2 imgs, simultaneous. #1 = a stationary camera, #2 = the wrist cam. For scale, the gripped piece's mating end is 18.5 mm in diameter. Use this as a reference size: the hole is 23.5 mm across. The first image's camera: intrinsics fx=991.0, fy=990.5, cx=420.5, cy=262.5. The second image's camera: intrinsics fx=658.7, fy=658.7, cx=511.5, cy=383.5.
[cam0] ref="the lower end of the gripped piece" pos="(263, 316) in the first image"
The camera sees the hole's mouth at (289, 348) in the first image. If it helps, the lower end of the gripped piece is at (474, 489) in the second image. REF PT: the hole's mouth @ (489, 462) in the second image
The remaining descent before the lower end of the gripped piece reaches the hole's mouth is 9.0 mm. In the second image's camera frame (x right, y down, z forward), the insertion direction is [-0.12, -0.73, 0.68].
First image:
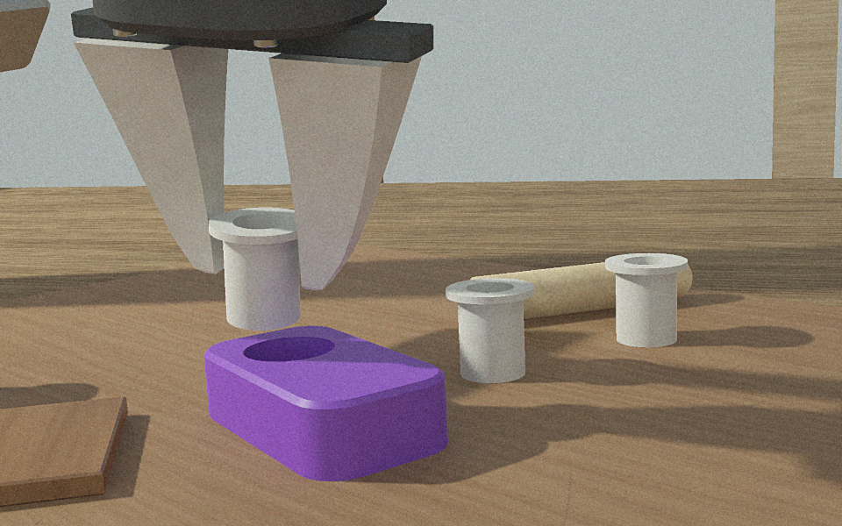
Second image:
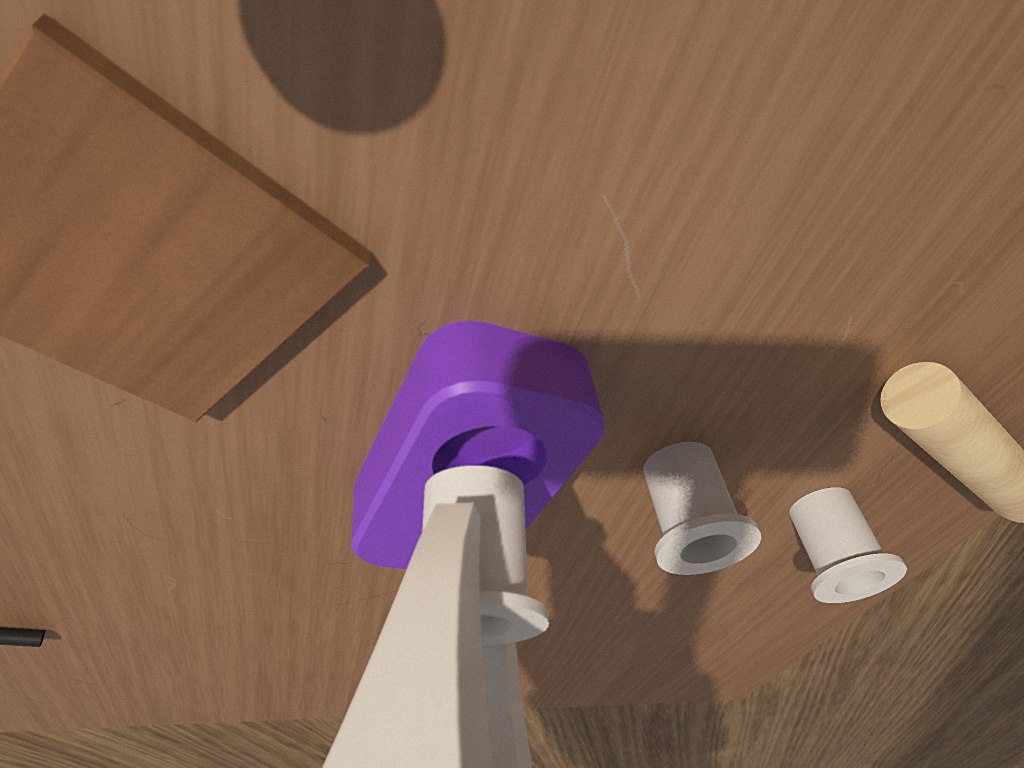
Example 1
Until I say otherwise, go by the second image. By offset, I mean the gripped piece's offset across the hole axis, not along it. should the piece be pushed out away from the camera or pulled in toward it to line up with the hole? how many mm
pushed out away from the camera, 4.6 mm
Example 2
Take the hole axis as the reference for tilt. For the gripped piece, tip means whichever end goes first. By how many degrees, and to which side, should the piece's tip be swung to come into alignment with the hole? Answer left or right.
5.4 degrees, left
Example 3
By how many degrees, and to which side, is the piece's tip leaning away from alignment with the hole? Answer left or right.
5.4 degrees, right
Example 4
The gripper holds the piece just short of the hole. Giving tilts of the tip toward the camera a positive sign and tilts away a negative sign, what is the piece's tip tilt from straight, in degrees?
+7.3°
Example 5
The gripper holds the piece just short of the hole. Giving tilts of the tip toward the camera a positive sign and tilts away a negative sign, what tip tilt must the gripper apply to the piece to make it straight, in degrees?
-7.3°
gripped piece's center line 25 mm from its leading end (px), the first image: (260, 222)
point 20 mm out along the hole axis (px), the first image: (283, 272)
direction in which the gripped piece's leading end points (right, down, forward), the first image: [-0.02, 0.95, 0.32]
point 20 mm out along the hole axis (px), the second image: (500, 551)
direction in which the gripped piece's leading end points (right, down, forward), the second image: [-0.03, -0.81, 0.58]
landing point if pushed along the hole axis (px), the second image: (470, 451)
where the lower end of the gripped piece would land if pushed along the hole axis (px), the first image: (266, 350)
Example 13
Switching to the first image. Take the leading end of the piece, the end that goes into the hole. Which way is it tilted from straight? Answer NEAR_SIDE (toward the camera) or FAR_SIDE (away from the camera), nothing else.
FAR_SIDE
